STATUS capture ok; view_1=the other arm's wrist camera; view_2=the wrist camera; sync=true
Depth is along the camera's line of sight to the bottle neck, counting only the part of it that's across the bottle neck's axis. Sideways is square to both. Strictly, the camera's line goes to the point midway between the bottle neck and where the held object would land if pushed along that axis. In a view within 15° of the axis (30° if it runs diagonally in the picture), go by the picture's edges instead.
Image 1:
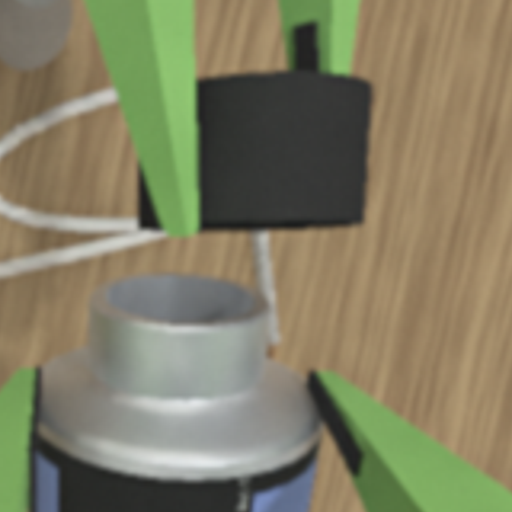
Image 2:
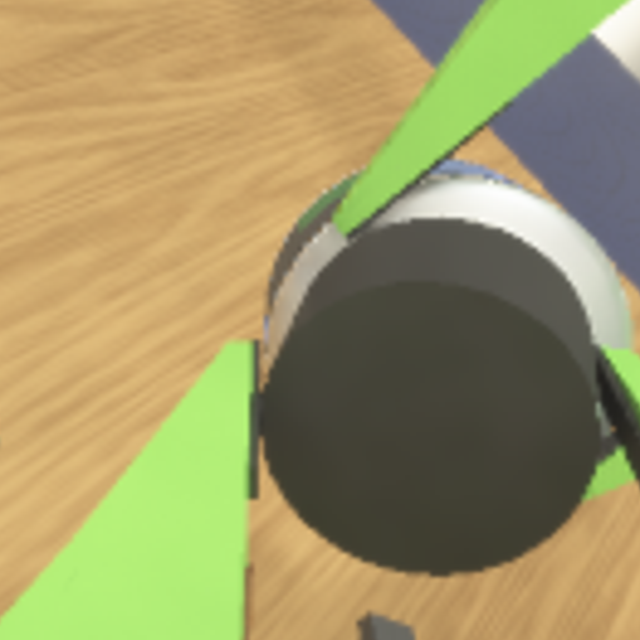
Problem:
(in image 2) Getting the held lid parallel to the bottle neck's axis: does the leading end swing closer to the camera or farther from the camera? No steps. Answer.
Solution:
farther
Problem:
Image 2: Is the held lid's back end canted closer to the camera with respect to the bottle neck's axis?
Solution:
no
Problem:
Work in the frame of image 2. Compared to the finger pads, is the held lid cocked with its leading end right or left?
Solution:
right
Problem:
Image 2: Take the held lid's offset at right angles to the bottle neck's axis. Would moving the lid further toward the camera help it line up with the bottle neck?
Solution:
No
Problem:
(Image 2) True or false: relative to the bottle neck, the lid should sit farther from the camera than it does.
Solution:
True
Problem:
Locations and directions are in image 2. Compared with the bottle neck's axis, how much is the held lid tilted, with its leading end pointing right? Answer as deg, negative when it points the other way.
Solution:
15
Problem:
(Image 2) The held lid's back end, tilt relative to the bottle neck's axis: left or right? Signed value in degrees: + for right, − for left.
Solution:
-15
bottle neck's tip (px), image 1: (179, 297)
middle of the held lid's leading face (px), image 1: (246, 227)
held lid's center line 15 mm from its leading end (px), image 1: (249, 151)
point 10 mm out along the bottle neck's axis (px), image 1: (182, 251)
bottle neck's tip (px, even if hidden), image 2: (466, 395)
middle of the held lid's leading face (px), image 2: (438, 357)
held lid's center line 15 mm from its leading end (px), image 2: (430, 402)
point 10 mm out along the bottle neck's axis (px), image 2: (476, 413)
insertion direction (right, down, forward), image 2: [0.05, -0.28, 0.96]
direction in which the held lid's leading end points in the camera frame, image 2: [0.24, -0.45, 0.86]
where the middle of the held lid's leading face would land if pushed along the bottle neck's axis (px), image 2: (426, 334)
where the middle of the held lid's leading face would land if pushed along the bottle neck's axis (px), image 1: (238, 299)
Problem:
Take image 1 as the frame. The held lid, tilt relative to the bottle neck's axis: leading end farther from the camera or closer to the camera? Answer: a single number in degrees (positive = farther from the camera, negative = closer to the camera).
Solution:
-15
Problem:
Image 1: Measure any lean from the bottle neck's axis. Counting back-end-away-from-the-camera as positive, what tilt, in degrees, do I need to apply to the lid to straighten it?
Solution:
-15 degrees
